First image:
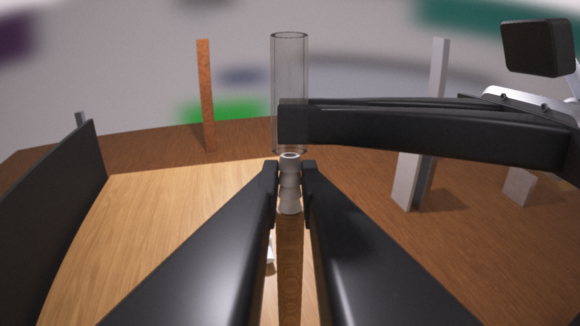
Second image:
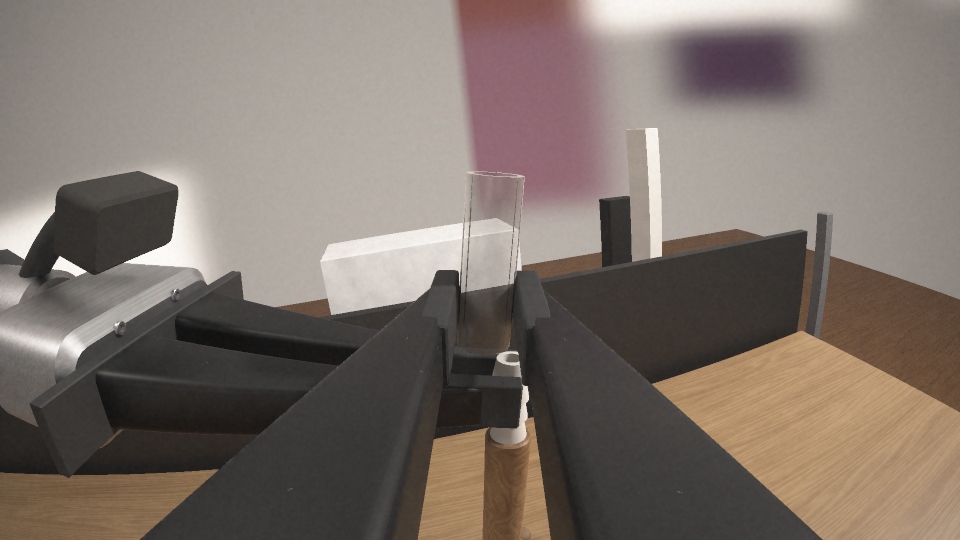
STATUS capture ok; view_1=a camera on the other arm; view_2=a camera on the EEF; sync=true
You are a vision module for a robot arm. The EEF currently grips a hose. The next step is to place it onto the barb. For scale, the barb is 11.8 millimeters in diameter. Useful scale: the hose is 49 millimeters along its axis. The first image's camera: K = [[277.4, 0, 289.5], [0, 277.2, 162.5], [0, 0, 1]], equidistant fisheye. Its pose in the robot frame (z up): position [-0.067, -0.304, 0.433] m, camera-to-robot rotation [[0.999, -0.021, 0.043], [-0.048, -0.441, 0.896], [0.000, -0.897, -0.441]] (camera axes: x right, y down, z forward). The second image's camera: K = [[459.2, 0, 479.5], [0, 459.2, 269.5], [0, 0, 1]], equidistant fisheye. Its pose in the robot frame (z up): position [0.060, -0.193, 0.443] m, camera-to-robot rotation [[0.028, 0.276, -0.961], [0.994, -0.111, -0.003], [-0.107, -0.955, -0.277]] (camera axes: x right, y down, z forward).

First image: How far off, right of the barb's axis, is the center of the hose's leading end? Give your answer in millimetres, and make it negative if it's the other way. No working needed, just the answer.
-0.2
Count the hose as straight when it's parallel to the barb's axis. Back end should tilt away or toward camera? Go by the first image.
toward
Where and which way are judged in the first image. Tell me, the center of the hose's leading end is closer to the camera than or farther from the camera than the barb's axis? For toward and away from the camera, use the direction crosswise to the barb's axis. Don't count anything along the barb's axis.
Closer
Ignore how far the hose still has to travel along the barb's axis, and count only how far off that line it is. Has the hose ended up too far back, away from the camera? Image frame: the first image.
No
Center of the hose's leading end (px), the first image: x=289, y=151
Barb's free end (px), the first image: x=290, y=155
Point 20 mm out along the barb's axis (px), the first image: x=290, y=112
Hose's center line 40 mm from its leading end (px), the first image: x=289, y=56
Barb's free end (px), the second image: x=512, y=358
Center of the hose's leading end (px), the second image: x=483, y=343
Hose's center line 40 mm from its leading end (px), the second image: x=493, y=207
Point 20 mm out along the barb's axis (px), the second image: x=514, y=294
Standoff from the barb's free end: 4.6 mm
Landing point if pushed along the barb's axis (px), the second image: x=482, y=357
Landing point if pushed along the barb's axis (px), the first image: x=289, y=161
